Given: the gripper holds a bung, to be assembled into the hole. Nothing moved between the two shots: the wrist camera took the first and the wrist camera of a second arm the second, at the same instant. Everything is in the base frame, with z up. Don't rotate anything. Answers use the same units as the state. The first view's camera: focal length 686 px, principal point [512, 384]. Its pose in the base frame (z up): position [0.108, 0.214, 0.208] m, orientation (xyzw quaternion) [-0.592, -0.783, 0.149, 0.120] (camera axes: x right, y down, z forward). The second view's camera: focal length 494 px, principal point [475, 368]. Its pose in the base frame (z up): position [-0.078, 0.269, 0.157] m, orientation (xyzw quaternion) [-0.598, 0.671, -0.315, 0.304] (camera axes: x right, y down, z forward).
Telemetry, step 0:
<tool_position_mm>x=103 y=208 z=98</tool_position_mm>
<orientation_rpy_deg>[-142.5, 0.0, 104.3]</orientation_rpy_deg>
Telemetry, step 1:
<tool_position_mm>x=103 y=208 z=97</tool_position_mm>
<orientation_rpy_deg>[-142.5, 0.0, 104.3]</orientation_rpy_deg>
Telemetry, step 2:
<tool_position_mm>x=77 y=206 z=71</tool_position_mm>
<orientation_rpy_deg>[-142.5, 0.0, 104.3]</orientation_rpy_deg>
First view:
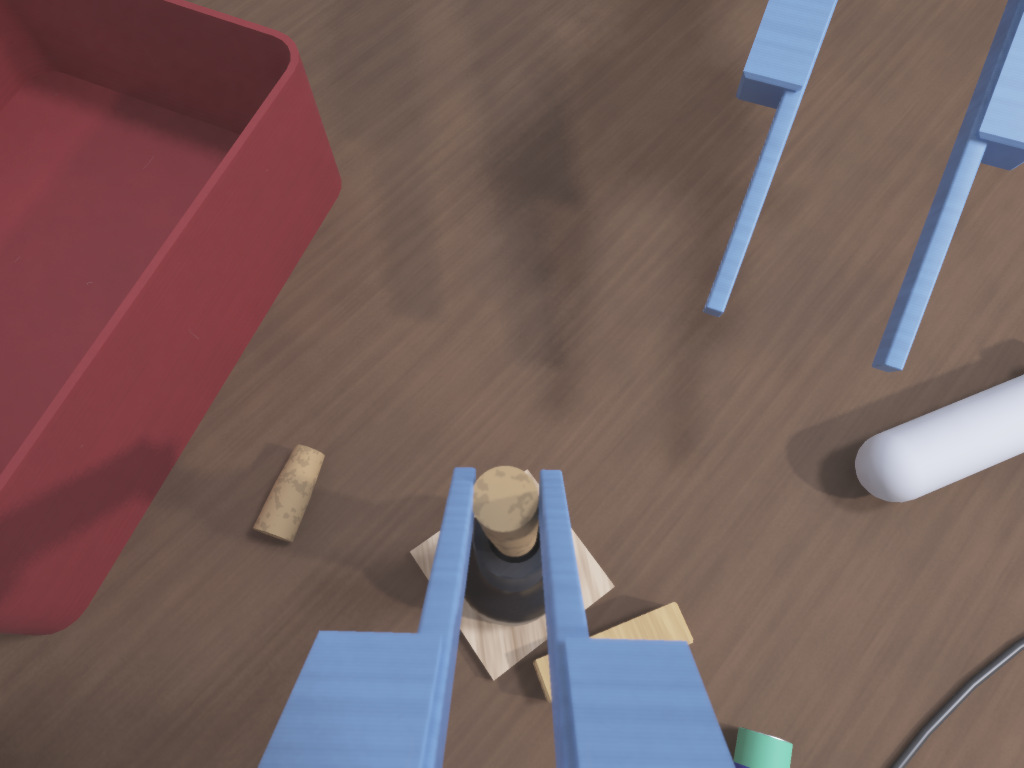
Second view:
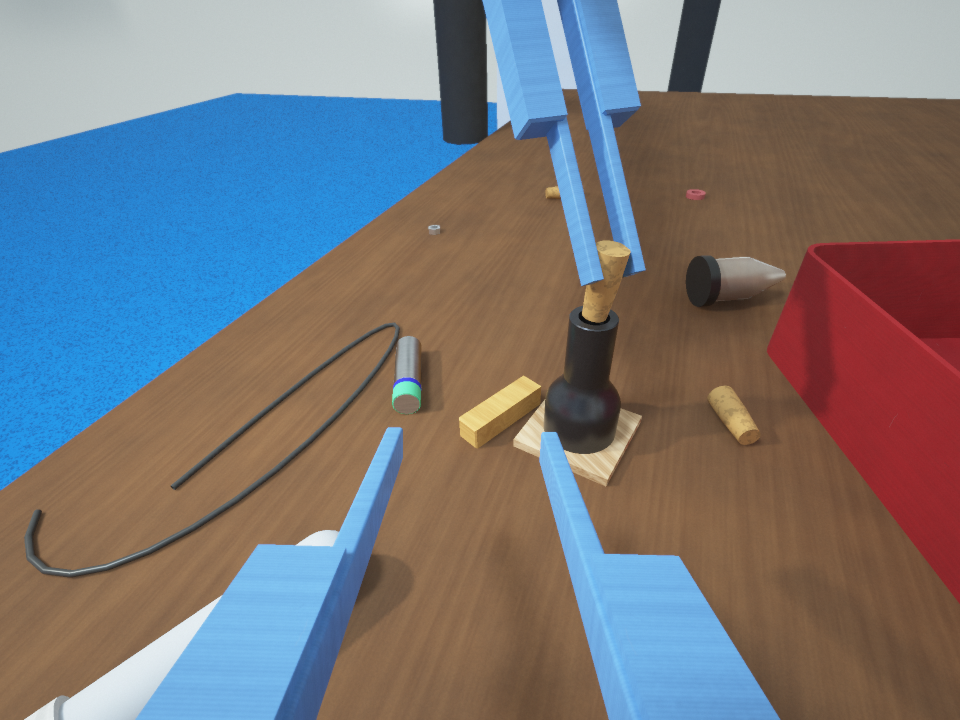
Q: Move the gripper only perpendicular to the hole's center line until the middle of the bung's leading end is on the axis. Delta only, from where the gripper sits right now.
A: x=0 y=0 z=0
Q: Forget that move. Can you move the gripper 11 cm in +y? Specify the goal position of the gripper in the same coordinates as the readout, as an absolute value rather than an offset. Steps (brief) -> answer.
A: Now at x=77 y=206 z=71
Move by x=0 y=110 z=0
x: 77 + 0 = 77
y: 206 + 110 = 316
z: 71 + 0 = 71
Answer: x=77 y=316 z=71
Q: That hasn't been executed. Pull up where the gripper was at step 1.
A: x=103 y=208 z=97
